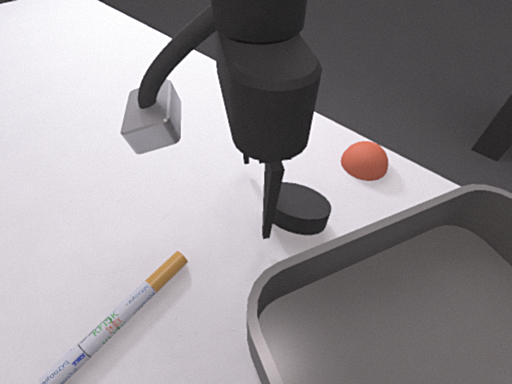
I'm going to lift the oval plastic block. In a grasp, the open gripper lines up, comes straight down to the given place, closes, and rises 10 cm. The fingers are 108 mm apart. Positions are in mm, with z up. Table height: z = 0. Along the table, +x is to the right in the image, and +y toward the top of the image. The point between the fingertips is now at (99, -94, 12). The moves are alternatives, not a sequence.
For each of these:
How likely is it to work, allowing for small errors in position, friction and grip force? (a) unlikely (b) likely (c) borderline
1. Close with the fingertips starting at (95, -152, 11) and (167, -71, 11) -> b
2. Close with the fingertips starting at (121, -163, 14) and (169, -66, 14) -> b
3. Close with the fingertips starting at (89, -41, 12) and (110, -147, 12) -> a
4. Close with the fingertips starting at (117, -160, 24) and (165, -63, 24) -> b
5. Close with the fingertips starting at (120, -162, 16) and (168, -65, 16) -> b
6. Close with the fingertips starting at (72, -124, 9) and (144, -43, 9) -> a
